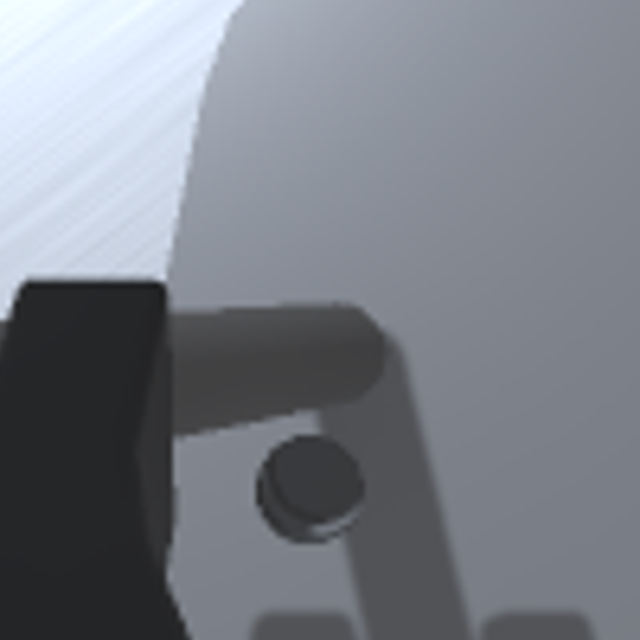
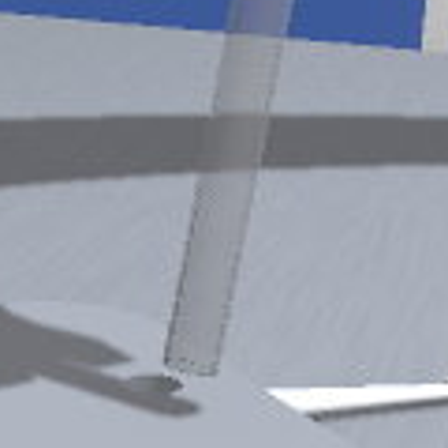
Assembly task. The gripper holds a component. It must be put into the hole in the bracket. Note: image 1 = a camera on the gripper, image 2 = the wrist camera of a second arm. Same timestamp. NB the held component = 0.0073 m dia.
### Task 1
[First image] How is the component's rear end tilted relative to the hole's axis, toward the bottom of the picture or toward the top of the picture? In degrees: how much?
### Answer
Up, 1°
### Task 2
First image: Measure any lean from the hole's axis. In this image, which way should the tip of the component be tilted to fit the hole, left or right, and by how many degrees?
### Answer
Left, 9 degrees
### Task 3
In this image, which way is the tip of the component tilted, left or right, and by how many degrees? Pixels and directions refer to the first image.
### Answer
Right, 9 degrees
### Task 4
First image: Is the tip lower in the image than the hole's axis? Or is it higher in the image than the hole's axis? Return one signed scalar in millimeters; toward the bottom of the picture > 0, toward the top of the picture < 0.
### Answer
-10.1
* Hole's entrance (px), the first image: [309, 489]
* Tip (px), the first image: [336, 353]
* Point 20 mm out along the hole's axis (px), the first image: [295, 514]
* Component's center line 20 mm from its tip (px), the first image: [276, 361]
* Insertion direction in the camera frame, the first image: [0.01, 0.12, 0.99]
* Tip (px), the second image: [190, 367]
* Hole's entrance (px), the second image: [153, 383]
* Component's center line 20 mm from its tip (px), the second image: [220, 214]
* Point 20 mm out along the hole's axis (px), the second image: [160, 239]
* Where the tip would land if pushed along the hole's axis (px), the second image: [187, 409]
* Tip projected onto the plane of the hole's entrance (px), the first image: [339, 350]
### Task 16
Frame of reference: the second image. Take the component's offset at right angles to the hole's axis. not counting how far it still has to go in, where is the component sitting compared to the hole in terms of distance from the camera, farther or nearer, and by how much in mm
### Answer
nearer, 9.2 mm
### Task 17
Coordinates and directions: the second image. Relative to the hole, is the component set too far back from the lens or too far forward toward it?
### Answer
Too far forward toward the lens, 9.2 mm.
